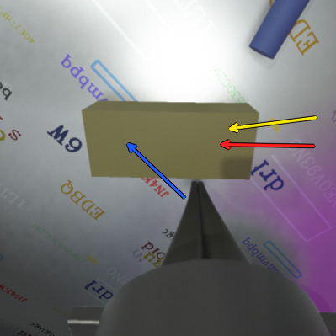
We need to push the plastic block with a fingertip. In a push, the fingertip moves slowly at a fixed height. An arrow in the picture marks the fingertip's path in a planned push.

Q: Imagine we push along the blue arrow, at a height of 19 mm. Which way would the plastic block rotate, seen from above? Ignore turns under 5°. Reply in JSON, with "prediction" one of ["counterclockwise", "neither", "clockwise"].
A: {"prediction": "clockwise"}
